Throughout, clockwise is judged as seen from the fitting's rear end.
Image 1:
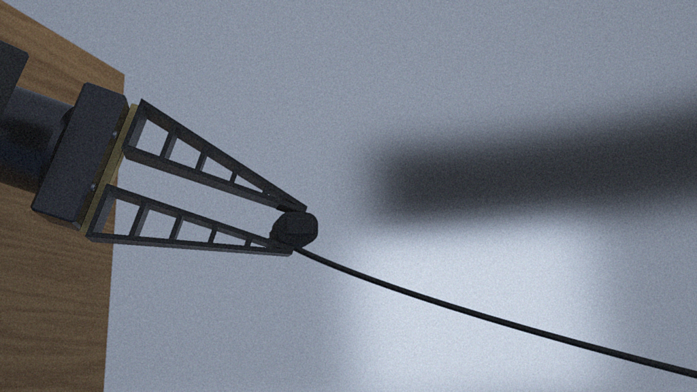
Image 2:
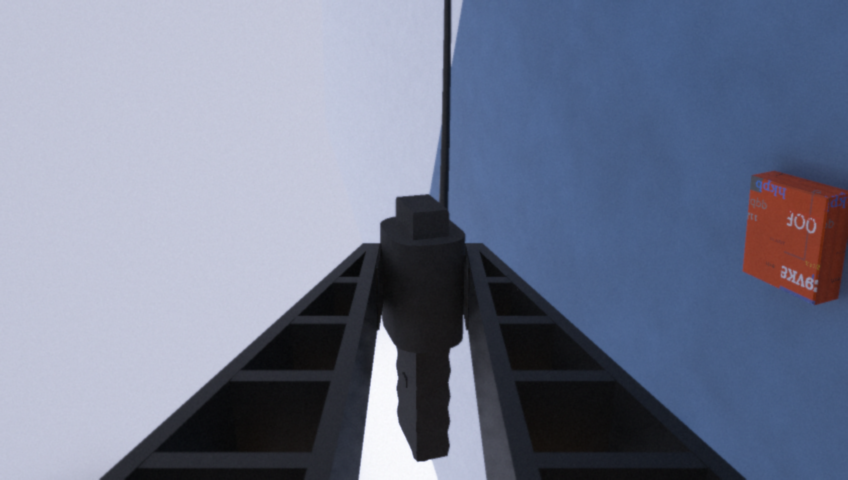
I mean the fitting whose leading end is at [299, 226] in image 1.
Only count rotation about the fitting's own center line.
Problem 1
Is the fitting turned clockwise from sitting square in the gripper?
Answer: Yes
